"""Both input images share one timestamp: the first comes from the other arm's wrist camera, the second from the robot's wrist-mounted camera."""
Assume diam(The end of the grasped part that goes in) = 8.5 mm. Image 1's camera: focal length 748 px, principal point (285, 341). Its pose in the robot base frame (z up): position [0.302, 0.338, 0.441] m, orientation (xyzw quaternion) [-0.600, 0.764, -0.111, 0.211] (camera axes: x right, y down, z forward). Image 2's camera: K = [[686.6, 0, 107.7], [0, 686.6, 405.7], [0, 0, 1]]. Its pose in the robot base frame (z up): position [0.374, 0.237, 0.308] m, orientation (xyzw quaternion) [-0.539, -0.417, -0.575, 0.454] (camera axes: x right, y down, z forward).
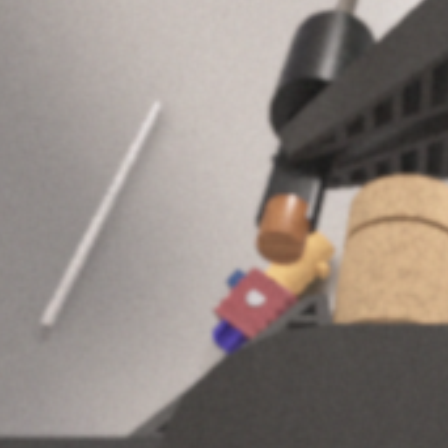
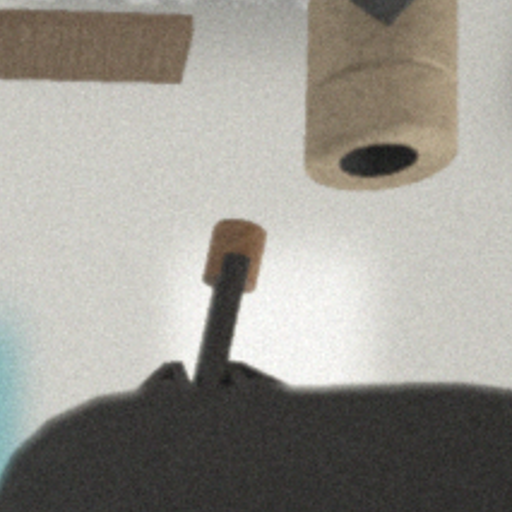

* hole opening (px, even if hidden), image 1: (409, 215)
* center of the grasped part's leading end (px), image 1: (279, 249)
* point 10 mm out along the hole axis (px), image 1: (414, 164)
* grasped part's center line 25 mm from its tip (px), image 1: (305, 156)
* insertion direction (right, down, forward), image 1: [-0.16, 0.87, -0.46]
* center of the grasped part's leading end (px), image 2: (240, 229)
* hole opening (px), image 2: (377, 161)
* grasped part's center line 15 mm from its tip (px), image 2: (220, 321)
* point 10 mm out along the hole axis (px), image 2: (376, 238)
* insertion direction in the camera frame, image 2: [0.06, -0.99, 0.11]
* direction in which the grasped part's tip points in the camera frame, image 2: [0.23, -0.97, 0.12]
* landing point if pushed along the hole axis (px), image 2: (240, 220)
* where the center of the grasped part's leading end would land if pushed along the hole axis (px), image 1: (277, 256)
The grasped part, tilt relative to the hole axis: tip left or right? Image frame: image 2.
right
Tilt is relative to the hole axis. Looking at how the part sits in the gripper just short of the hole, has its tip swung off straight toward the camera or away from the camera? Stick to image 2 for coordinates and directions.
Its tip has swung 3° away from the camera.
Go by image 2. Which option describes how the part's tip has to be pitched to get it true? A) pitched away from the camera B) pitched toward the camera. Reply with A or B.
B
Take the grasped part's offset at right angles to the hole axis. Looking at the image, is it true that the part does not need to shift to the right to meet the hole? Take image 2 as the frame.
No
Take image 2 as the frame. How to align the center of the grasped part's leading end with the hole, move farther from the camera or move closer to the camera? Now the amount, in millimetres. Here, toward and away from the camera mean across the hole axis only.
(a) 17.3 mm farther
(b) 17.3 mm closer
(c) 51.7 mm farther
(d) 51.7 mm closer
b
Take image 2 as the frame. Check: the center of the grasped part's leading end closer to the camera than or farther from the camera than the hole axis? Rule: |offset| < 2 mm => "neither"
farther
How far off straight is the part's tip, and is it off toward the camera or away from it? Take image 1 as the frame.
10°, toward the camera
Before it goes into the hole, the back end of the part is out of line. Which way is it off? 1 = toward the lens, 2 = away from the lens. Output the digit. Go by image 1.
2
